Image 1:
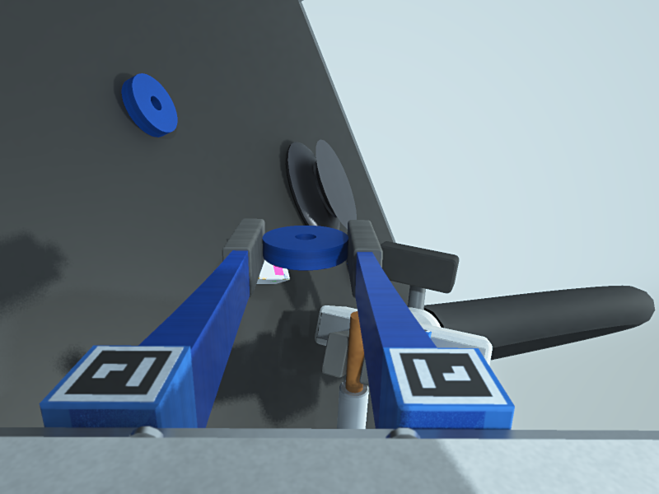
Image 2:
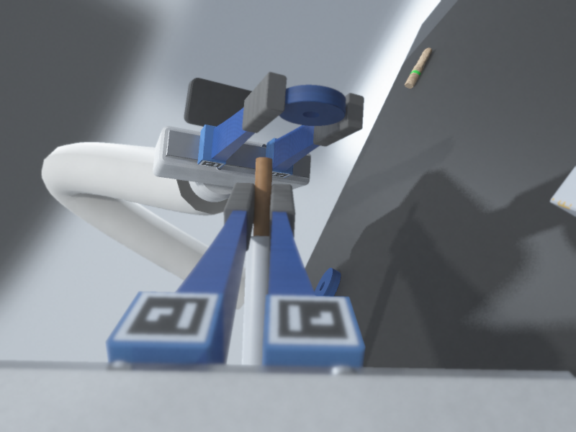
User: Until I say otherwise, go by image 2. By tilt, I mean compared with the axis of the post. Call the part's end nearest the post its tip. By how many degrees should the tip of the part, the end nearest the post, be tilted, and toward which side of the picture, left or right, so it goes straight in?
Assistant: 3° to the right

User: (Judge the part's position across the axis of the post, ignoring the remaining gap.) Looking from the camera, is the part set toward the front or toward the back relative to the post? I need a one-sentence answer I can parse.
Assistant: It is set toward the back.

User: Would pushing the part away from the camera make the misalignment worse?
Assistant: Yes

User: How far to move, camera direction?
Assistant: 8.0 mm toward the camera.

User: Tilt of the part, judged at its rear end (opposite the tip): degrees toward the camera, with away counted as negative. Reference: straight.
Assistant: 2°

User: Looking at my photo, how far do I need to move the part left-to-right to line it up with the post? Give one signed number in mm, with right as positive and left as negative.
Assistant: -21.7 mm
